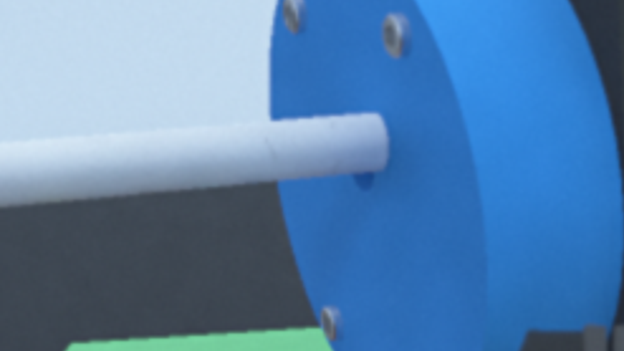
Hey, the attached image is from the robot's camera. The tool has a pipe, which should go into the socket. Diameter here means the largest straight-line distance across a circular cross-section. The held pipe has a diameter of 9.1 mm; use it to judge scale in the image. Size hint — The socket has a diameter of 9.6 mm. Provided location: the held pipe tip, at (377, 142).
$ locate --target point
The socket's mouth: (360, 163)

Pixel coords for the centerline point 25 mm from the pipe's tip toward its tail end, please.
(227, 155)

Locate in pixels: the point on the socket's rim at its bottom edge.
(366, 192)

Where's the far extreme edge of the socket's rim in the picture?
(350, 165)

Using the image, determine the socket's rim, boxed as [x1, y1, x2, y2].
[348, 134, 373, 192]

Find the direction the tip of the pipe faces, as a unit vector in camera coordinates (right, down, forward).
[0.90, -0.17, 0.39]

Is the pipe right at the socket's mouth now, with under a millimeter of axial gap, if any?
yes

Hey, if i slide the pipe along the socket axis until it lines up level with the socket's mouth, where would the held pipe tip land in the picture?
(380, 141)

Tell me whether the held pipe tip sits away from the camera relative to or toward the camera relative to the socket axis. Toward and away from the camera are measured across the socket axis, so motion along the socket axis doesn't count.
toward

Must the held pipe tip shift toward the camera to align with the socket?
no

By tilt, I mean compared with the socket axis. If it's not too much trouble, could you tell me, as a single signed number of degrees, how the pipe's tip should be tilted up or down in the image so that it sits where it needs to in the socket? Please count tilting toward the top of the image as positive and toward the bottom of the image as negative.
+5°

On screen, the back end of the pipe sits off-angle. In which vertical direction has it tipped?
Up

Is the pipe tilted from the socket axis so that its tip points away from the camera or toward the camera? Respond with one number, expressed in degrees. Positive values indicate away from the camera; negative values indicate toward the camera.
-1
